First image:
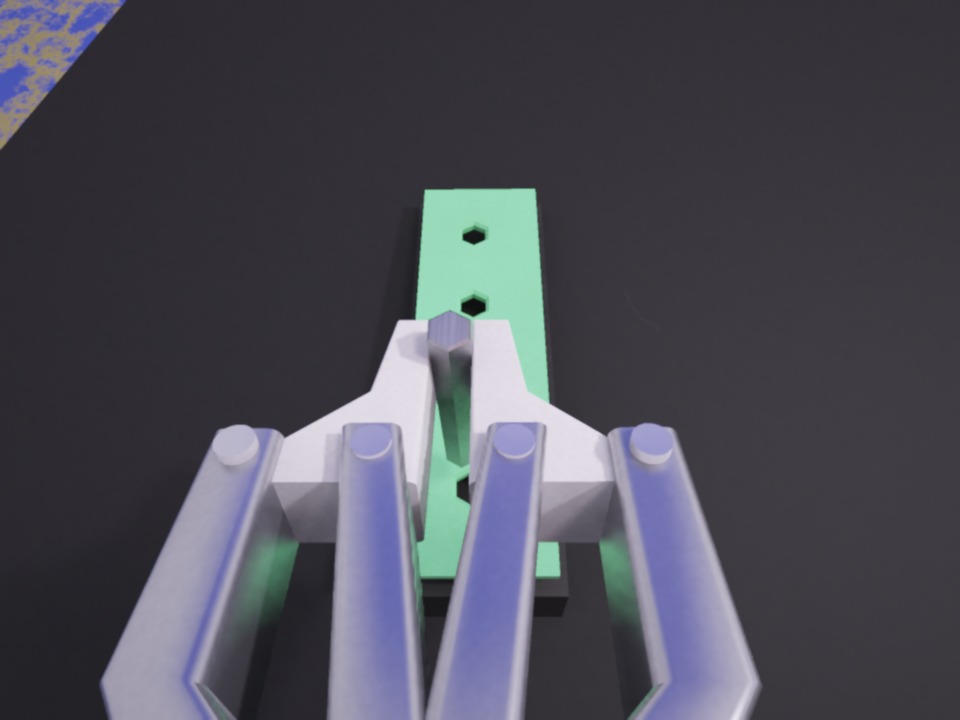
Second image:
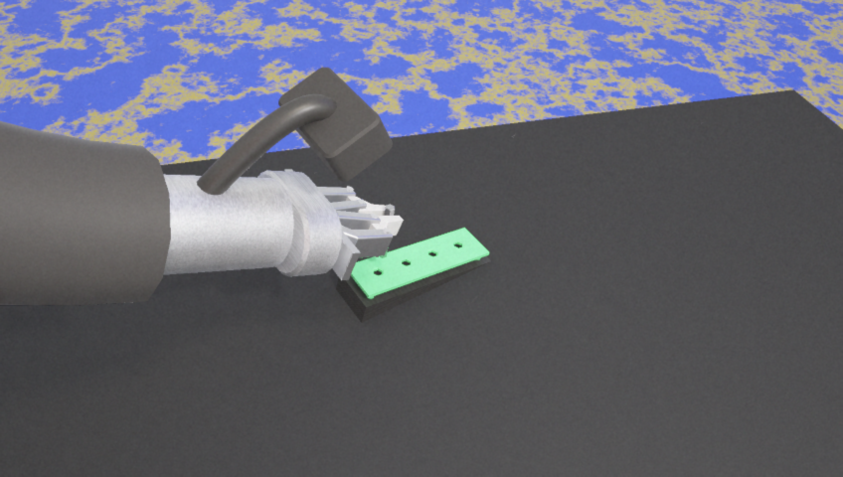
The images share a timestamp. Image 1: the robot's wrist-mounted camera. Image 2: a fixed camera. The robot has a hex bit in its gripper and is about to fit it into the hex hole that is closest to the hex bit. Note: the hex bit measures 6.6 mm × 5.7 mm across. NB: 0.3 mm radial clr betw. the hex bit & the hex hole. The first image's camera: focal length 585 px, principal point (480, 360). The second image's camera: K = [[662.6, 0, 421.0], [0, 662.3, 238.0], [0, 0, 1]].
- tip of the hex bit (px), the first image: (462, 452)
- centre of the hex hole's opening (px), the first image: (471, 486)
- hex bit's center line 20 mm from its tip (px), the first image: (457, 405)
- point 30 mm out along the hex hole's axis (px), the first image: (466, 426)
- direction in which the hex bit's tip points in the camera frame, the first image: [0.01, 0.51, 0.86]
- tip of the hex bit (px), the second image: (382, 255)
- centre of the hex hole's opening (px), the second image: (378, 271)
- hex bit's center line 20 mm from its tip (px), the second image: (385, 233)
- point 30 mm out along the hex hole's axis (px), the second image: (383, 238)
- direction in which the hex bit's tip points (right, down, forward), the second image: [-0.16, 0.76, 0.63]
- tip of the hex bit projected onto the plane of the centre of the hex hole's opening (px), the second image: (379, 269)
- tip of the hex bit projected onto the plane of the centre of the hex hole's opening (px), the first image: (464, 475)

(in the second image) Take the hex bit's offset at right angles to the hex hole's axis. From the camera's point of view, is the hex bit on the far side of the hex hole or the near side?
The far side

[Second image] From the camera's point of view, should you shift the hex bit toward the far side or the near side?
The near side

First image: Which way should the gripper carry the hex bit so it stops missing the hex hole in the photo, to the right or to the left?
It should carry it to the right.

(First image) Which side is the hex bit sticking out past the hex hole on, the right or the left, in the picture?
left

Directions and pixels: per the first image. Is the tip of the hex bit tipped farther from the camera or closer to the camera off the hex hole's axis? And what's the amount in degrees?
0°
